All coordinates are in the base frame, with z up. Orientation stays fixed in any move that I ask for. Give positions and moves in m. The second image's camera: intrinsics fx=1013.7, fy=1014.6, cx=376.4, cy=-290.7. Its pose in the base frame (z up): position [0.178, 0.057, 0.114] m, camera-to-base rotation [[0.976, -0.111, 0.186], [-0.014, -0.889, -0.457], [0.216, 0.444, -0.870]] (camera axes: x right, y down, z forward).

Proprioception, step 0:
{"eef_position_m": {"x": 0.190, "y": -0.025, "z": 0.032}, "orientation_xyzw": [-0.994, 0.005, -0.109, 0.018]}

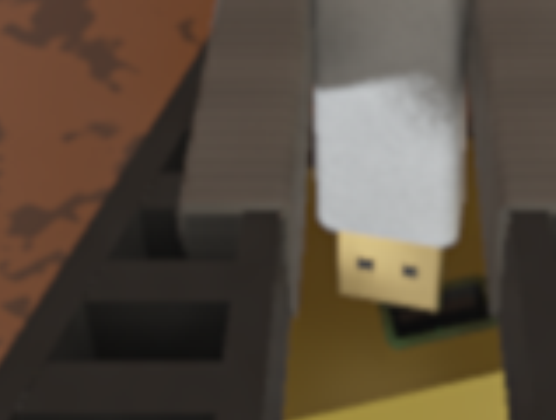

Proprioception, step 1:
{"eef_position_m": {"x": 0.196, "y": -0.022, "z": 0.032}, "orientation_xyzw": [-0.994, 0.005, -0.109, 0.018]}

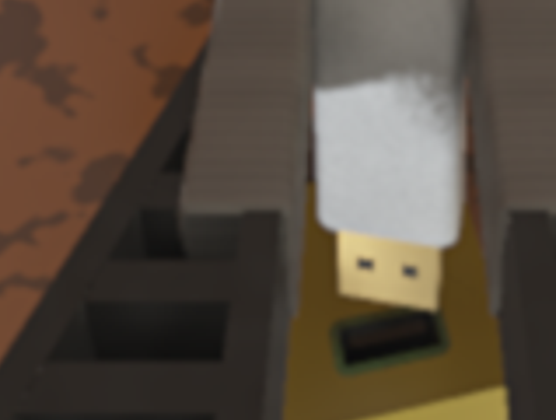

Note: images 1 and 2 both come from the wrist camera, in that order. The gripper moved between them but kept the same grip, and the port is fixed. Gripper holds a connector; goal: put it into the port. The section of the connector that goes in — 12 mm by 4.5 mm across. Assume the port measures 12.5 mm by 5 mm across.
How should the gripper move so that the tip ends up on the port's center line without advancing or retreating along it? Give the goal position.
{"x": 0.196, "y": -0.022, "z": 0.032}
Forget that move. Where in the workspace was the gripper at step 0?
{"x": 0.190, "y": -0.025, "z": 0.032}
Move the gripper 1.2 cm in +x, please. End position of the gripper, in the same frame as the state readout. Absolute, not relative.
{"x": 0.208, "y": -0.022, "z": 0.032}
